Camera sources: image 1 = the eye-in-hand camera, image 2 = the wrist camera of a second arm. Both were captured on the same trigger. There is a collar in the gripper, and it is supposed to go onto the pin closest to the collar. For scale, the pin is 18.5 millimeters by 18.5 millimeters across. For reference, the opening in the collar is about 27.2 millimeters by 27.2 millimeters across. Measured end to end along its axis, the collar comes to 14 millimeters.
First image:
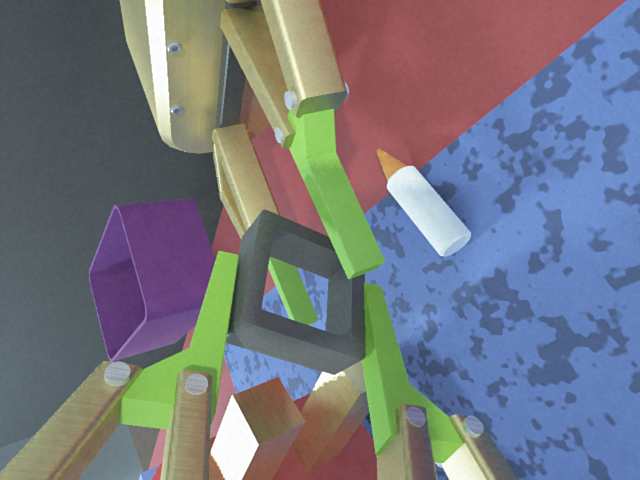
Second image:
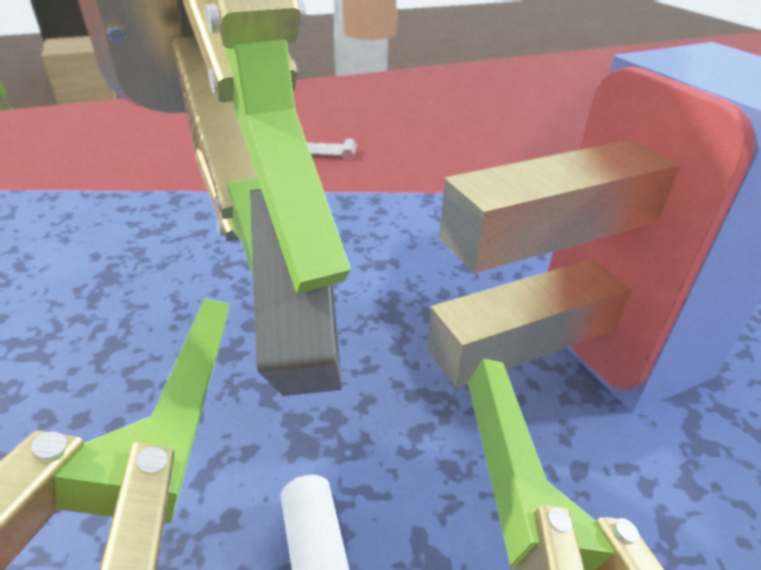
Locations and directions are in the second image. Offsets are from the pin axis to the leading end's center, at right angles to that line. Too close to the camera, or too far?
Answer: Too close.
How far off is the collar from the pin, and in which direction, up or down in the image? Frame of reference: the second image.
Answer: 8.8 mm down
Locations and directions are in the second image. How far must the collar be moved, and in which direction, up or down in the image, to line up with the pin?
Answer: 8.8 mm up
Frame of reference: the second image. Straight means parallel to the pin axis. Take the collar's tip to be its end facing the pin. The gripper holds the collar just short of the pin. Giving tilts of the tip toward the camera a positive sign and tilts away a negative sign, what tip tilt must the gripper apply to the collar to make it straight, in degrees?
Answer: -17°
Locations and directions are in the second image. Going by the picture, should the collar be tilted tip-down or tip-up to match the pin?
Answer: tip-up
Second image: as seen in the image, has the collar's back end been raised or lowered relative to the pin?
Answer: it's been raised.
